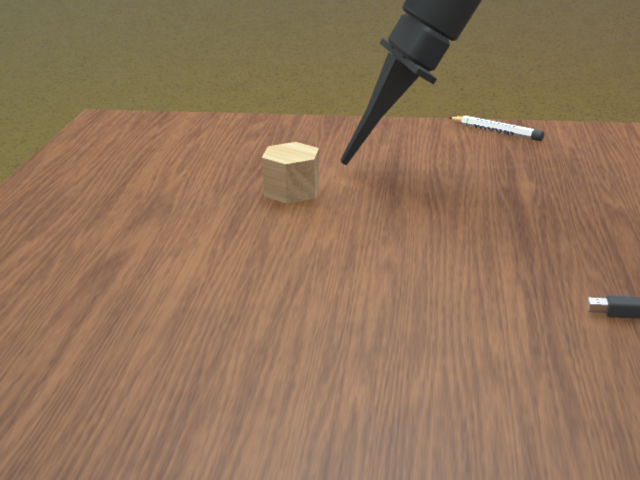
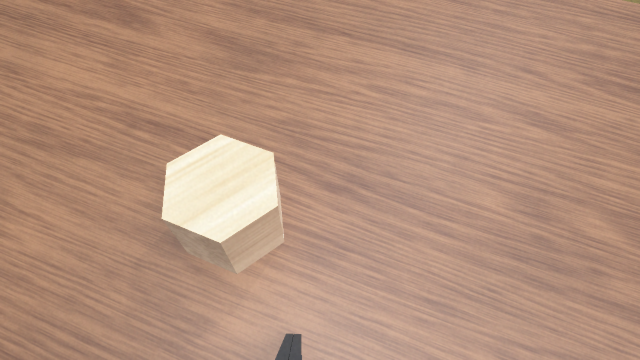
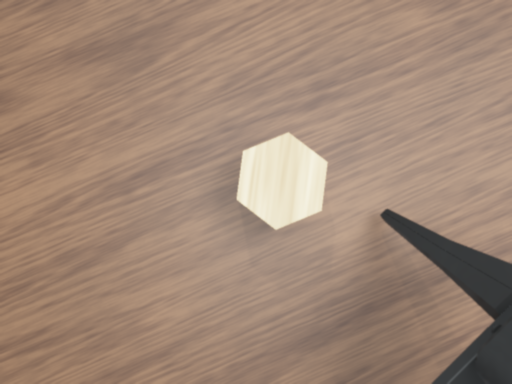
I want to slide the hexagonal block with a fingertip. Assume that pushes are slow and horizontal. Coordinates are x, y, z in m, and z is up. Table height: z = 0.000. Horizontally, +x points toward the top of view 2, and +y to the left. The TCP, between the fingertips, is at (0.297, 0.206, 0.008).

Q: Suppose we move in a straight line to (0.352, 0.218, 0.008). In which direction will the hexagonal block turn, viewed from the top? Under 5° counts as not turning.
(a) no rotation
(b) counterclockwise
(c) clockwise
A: b

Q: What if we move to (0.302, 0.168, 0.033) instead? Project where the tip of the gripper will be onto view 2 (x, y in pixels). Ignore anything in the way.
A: (396, 312)
